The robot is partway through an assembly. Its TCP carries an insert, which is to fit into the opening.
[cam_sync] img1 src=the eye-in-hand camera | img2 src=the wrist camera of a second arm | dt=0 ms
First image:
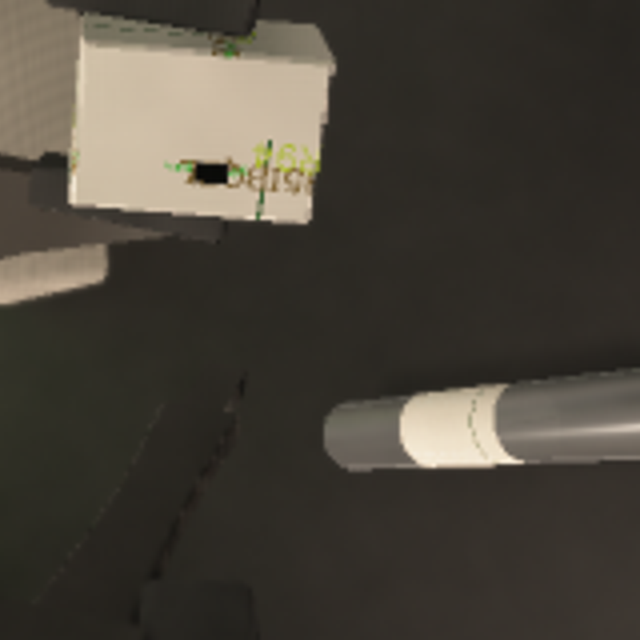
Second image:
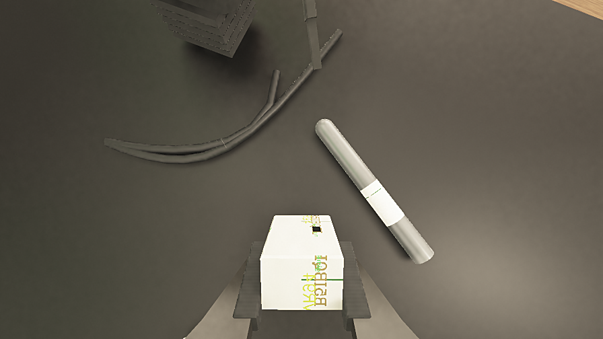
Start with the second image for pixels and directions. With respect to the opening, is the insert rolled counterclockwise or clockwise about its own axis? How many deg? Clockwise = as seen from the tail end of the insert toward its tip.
Can't tell exactly from this view: probably between 20.0 degrees clockwise and 12.0 degrees counterclockwise. I'd look again from closer, or from another side.
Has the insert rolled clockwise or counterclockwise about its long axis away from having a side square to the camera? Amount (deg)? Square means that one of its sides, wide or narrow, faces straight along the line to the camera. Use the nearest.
Can't tell exactly from this view: somewhere between 2.0 degrees clockwise and 34.0 degrees counterclockwise. I'd look again from closer, or from another side.
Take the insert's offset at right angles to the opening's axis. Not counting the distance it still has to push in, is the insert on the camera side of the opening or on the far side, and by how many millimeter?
On the camera side, 4 mm.
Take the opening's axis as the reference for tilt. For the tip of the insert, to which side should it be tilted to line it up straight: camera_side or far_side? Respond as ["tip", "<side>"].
["tip", "camera_side"]
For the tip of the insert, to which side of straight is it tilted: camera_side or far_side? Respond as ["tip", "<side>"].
["tip", "far_side"]
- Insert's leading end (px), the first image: (226, 376)
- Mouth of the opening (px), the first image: (211, 173)
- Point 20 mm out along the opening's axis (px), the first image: (224, 233)
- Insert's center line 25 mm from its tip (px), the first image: (174, 466)
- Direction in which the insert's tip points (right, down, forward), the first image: [0.29, -0.18, 0.94]
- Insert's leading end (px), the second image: (317, 68)
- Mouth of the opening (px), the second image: (316, 229)
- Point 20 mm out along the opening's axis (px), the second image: (317, 177)
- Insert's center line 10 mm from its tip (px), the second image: (312, 33)
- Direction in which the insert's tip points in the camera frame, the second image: [0.17, 0.88, 0.44]
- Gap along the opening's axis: 57 mm
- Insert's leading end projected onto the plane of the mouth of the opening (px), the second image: (315, 232)
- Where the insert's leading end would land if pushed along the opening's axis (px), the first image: (187, 168)
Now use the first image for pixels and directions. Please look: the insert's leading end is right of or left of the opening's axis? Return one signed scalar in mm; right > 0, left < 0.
-3
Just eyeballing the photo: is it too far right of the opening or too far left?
It's too far left.
